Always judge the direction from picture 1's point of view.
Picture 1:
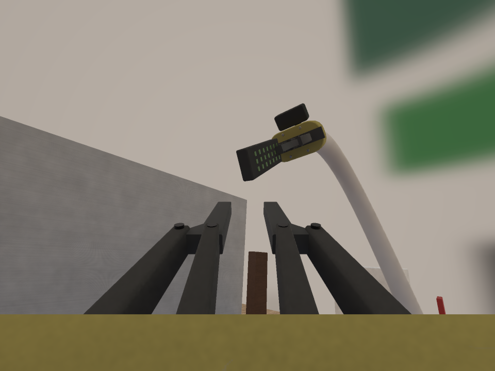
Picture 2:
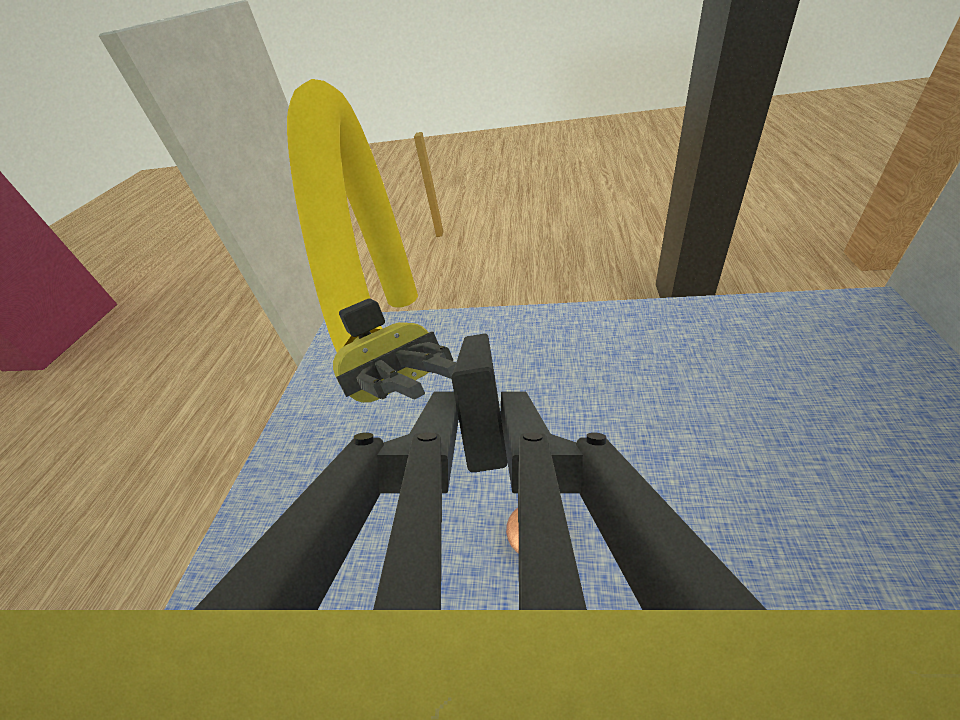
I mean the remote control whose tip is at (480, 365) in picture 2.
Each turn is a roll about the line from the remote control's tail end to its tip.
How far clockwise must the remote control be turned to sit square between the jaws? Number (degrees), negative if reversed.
-9
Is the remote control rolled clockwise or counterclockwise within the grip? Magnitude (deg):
9 deg clockwise
